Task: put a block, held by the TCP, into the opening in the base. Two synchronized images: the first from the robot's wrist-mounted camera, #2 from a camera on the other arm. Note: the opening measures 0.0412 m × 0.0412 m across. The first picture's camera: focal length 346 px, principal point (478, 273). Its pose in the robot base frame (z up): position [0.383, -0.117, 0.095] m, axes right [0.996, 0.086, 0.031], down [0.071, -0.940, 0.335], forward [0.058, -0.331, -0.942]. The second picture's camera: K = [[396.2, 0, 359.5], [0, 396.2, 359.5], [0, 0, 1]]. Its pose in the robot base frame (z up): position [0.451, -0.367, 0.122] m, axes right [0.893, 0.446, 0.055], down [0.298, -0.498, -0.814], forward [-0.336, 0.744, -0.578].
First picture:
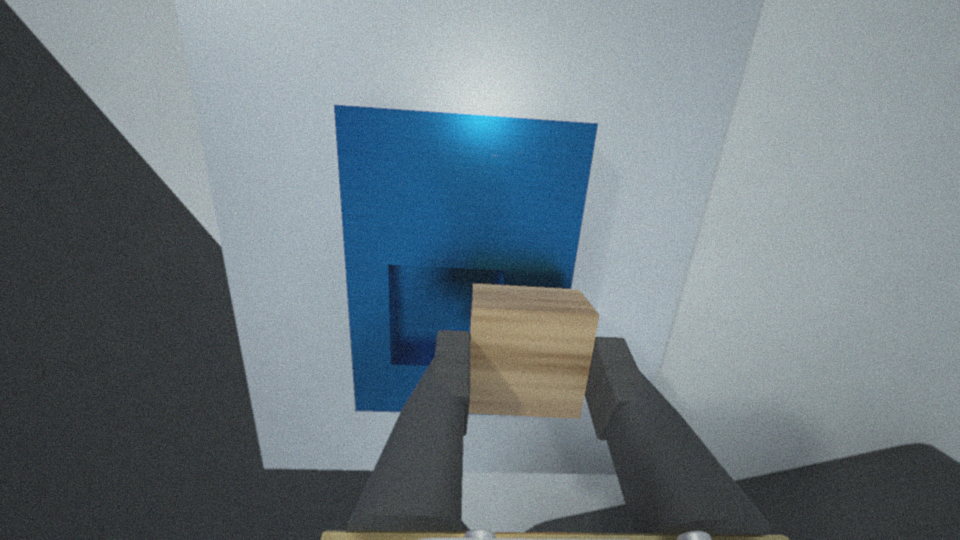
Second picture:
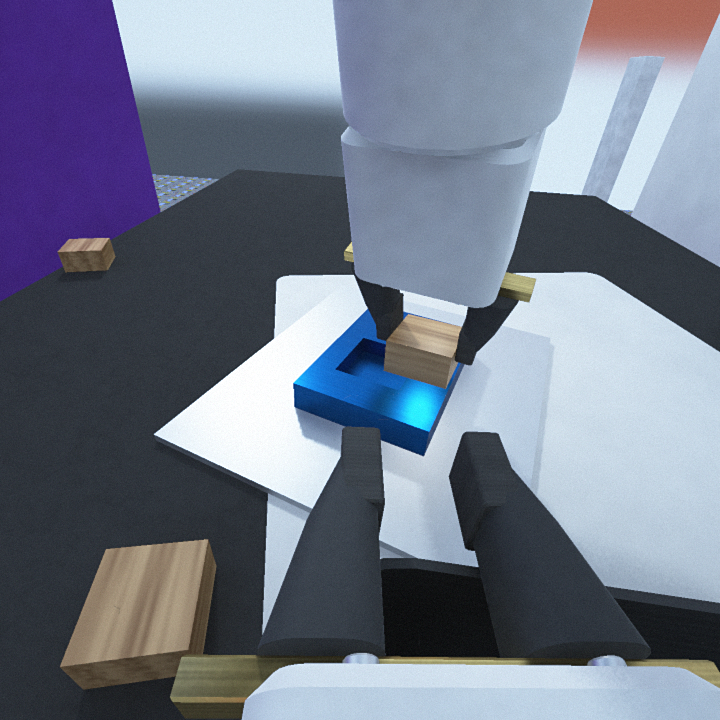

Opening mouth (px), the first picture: (445, 319)
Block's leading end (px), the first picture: (521, 334)
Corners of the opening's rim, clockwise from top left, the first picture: (387, 264), (504, 270), (495, 368), (390, 364)
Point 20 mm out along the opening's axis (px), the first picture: (441, 348)
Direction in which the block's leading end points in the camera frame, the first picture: [0.00, -0.31, 0.95]
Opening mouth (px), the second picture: (379, 361)
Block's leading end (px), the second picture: (423, 363)
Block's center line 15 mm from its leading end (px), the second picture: (426, 341)
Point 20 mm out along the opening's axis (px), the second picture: (382, 334)
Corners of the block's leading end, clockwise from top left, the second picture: (404, 342), (460, 356), (445, 389), (383, 370)
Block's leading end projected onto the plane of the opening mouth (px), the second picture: (421, 375)
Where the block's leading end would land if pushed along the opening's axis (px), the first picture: (518, 323)

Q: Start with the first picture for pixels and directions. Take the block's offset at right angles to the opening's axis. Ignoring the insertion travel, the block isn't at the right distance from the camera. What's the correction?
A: Bring it closer to the camera.

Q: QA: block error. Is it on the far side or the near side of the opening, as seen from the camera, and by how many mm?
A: Far side, 4.1 mm

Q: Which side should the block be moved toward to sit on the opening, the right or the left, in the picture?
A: left

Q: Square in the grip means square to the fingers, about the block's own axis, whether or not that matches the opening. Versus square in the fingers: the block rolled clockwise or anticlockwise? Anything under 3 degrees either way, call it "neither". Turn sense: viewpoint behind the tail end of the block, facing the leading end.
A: neither

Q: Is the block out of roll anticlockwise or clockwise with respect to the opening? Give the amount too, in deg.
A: 0 degrees

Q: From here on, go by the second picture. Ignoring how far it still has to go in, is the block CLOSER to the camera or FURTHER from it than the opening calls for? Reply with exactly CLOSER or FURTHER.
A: CLOSER

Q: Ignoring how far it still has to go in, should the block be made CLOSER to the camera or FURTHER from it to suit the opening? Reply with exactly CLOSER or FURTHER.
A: FURTHER
